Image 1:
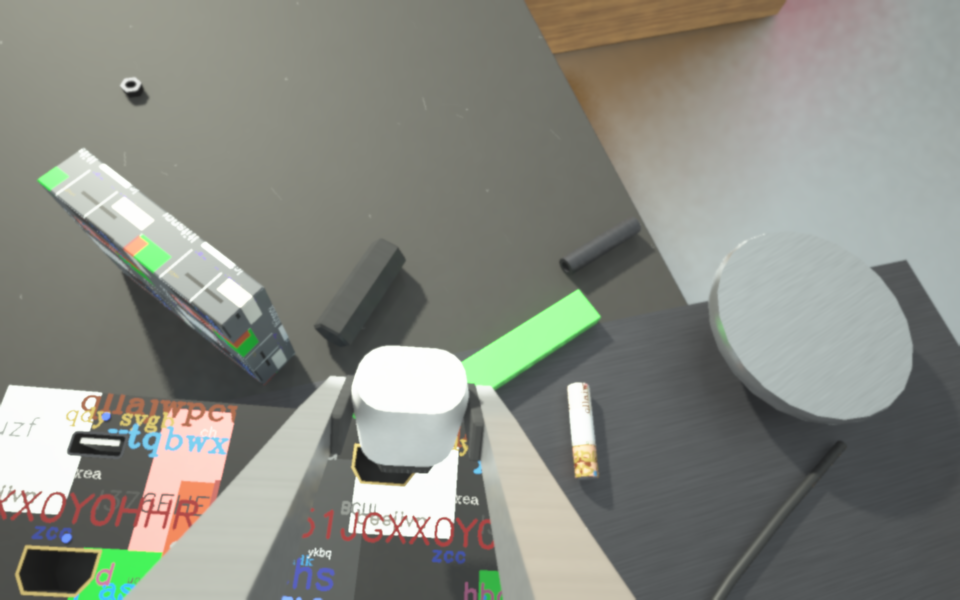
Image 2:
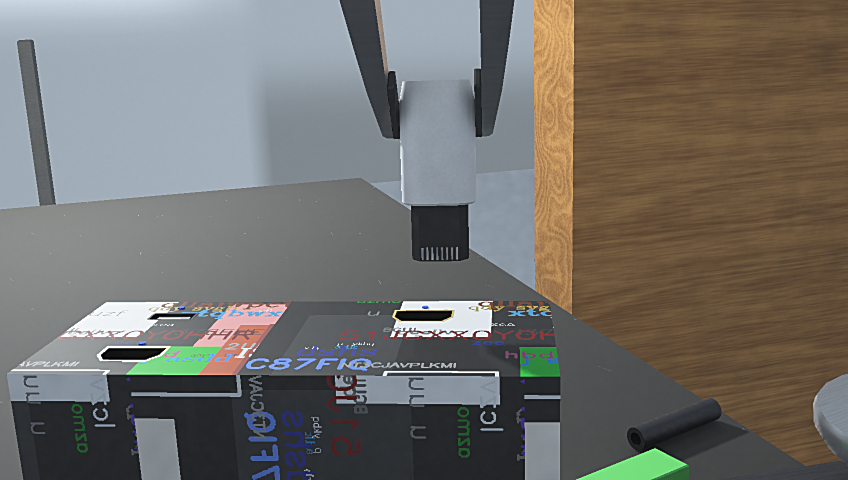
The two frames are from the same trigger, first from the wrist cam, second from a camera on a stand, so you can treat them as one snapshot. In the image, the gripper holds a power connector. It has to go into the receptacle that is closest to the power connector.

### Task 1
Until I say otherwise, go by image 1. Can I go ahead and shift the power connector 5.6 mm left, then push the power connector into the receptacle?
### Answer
Not yet. Swing the power connector's top 4.9° down in the image, pivoting on its tip. Then make that move, and push it straight in.

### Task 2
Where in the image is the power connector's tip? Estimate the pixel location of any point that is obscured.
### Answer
(406, 455)

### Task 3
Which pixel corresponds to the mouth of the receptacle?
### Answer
(384, 465)

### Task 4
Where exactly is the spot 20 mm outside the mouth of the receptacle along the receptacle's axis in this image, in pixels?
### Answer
(383, 452)

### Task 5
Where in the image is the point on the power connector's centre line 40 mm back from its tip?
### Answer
(410, 398)

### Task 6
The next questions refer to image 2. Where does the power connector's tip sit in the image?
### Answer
(440, 258)

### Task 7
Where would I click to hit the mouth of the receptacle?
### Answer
(423, 316)

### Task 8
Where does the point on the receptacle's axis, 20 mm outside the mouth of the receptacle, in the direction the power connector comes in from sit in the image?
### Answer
(420, 249)

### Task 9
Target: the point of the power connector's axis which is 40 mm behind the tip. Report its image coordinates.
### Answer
(437, 116)

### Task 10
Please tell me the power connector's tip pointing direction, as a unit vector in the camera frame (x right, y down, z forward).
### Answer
[0.03, 0.99, 0.16]

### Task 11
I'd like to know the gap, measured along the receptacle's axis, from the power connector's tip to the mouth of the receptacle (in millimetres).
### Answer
17.1 mm

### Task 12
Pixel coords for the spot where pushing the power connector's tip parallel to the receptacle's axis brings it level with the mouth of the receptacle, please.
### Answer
(442, 315)

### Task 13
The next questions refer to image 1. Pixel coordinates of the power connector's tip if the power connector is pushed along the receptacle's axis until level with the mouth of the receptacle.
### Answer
(405, 466)
